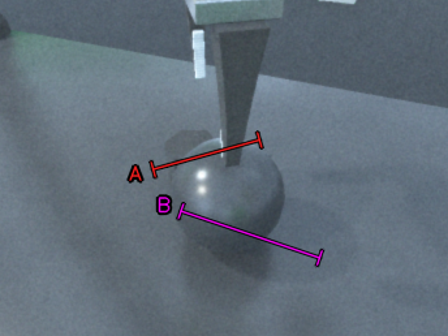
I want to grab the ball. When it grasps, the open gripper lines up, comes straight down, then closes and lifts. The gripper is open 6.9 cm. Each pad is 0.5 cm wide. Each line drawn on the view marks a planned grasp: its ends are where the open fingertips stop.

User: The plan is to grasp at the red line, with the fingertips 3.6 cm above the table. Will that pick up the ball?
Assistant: No.
